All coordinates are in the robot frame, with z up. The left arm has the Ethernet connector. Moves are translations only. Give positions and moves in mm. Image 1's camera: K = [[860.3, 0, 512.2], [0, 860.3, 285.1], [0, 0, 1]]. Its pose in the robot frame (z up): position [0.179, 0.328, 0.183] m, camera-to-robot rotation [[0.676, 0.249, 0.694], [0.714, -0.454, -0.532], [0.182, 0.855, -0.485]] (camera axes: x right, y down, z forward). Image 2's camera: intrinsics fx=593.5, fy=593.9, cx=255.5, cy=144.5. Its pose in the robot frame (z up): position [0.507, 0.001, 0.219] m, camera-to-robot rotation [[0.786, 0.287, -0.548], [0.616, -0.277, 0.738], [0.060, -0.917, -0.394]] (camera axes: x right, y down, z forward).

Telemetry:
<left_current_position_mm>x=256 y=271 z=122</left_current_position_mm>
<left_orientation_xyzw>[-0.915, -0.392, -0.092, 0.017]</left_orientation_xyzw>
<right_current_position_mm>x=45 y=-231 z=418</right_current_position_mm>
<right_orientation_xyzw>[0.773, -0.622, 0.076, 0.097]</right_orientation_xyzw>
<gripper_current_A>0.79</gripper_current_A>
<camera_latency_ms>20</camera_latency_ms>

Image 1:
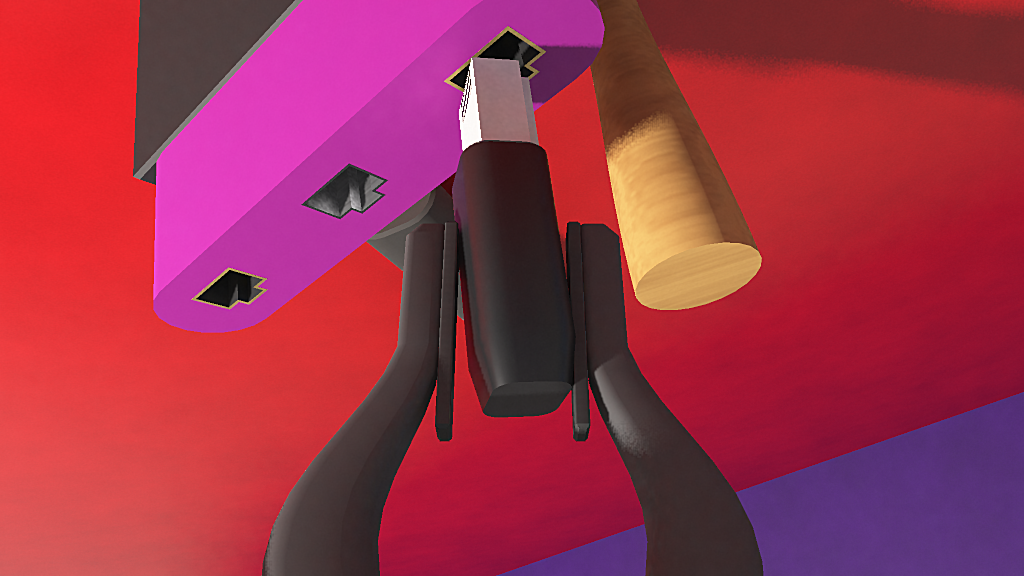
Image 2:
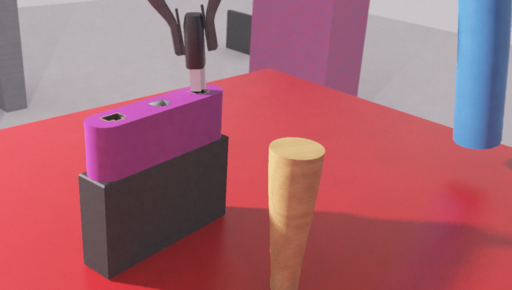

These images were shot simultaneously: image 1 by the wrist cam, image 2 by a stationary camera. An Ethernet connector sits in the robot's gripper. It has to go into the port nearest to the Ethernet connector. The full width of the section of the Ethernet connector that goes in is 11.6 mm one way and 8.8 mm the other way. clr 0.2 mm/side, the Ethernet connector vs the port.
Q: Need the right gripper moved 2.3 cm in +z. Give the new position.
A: x=45 y=-231 z=441
